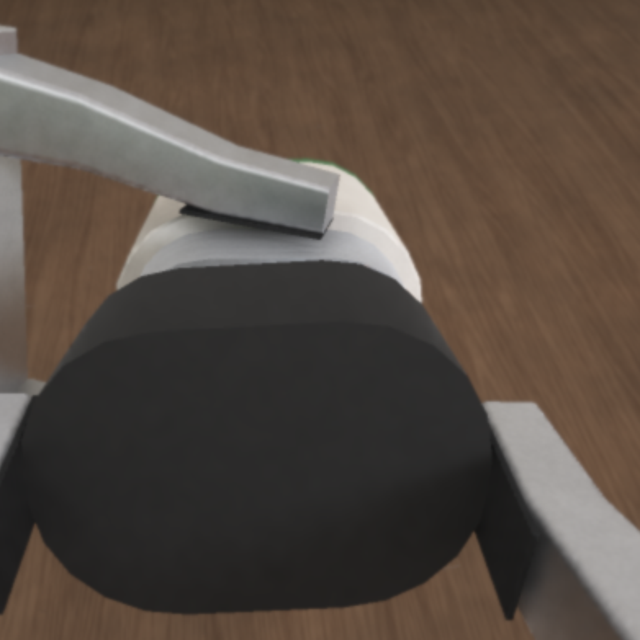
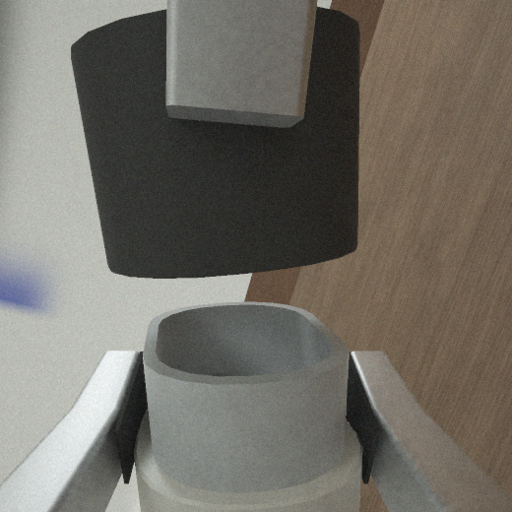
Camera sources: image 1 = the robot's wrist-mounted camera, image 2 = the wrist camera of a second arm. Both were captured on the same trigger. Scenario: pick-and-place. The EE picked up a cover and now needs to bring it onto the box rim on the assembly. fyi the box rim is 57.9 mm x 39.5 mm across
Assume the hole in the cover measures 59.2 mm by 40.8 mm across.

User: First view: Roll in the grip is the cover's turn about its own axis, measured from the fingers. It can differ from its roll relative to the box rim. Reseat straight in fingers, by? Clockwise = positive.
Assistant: +5°
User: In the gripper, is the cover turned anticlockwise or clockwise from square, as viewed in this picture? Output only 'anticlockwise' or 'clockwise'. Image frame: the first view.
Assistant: anticlockwise
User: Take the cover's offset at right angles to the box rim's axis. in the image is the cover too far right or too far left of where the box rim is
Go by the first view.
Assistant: too far left
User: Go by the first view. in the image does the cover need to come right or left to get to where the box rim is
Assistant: right
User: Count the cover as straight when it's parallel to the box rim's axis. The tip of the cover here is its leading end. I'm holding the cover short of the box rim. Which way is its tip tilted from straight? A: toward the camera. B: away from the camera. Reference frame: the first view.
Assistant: B
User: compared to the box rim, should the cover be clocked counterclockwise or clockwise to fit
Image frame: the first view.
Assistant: clockwise
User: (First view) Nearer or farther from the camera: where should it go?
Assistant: farther
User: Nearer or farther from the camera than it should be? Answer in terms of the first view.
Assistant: nearer
